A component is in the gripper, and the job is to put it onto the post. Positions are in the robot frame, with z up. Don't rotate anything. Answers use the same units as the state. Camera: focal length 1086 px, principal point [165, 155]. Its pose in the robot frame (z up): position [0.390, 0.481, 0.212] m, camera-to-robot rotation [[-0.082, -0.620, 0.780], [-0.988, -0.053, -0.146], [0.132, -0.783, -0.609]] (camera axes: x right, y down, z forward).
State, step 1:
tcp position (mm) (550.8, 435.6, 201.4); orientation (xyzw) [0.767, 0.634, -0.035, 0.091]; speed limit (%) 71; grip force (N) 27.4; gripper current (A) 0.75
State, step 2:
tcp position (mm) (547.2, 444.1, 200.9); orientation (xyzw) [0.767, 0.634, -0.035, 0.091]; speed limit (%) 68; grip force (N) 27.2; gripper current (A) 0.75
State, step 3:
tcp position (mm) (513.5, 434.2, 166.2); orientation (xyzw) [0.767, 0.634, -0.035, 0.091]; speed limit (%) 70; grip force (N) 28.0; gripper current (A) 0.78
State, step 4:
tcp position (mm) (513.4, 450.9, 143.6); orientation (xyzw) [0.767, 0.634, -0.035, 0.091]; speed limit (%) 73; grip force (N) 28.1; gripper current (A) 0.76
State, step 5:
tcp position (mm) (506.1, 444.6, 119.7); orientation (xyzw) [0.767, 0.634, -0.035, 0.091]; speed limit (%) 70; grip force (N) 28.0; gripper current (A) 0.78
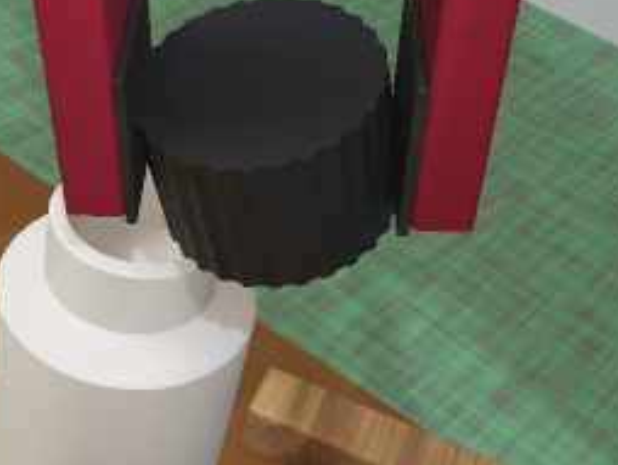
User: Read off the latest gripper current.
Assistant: 0.78 A
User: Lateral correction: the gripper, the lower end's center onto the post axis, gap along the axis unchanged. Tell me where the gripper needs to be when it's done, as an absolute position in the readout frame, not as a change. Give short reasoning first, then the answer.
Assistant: Now at (506.1, 444.6, 119.7)
Move by (10.0, 18.0, 0.0)
x: 506.1 + 10.0 = 516.1
y: 444.6 + 18.0 = 462.6
z: 119.7 + 0.0 = 119.7
Final answer: (516.1, 462.6, 119.7)
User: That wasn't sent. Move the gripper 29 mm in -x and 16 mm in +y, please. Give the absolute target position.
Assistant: (477.1, 460.6, 119.7)
